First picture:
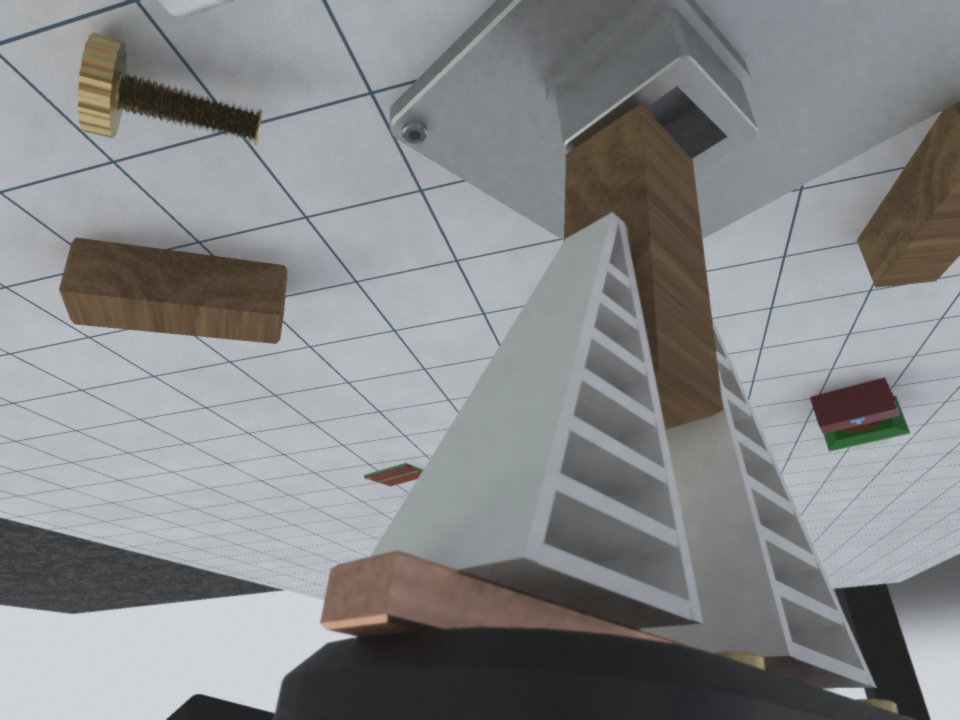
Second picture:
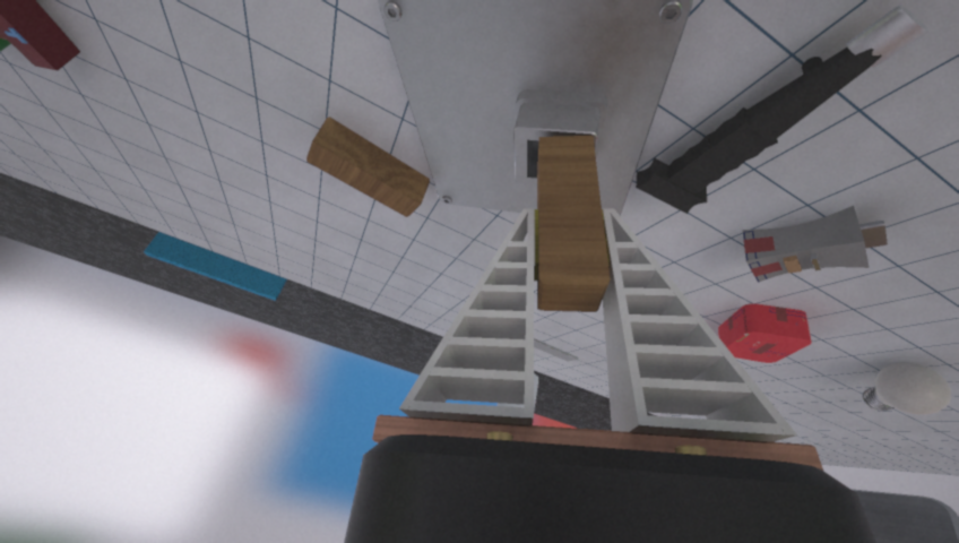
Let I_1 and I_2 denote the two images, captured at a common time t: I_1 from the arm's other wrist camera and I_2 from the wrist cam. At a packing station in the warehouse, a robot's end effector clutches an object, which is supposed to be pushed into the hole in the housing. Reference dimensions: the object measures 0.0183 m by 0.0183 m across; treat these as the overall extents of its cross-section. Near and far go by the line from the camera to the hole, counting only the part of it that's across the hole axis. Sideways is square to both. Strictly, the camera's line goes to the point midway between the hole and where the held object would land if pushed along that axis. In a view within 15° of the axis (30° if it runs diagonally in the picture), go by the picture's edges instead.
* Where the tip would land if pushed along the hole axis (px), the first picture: (627, 147)
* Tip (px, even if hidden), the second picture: (563, 155)
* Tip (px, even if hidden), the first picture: (628, 153)
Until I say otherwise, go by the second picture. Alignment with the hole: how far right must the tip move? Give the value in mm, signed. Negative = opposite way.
-4
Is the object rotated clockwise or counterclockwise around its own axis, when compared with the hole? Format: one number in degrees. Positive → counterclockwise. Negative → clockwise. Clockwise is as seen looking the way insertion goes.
-0.5
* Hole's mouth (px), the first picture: (660, 140)
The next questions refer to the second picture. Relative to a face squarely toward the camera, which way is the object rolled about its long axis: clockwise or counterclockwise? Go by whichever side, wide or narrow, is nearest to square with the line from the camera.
Clockwise
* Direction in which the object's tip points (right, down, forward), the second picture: [0.08, -0.85, 0.52]
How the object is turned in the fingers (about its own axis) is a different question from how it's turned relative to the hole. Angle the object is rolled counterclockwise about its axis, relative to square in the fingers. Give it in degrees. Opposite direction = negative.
0.0
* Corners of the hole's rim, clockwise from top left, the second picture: (527, 139), (581, 143), (575, 182), (527, 177)
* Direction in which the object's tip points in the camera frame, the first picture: [0.08, -0.85, 0.52]
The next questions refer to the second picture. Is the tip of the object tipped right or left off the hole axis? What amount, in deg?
Left, 8.8 degrees
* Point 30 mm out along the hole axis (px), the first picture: (691, 260)
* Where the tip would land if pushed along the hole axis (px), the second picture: (564, 151)
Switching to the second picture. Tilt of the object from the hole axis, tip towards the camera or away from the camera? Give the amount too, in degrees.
Away, 3.2 degrees
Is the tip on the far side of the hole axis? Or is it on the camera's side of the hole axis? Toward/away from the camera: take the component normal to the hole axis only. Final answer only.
Camera's side
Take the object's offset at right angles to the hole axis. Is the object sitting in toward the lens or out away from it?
in
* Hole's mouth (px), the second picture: (552, 161)
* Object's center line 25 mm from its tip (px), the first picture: (633, 245)
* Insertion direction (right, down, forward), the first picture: [-0.06, -0.89, 0.46]
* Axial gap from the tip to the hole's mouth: 2 mm
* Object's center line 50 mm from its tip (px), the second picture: (569, 270)
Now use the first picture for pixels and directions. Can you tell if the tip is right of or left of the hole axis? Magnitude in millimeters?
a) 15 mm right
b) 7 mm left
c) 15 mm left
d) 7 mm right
b
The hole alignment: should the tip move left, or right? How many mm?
Right, 7 mm
